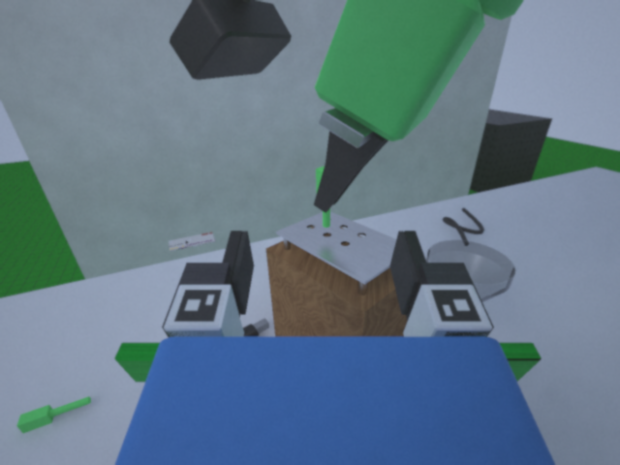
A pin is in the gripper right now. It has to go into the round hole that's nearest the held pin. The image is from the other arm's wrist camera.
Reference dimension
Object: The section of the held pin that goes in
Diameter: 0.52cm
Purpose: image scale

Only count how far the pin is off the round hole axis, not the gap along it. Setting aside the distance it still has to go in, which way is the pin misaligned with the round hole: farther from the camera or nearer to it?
Nearer
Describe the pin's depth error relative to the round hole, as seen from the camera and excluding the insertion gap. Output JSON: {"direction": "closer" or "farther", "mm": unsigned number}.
{"direction": "closer", "mm": 5}
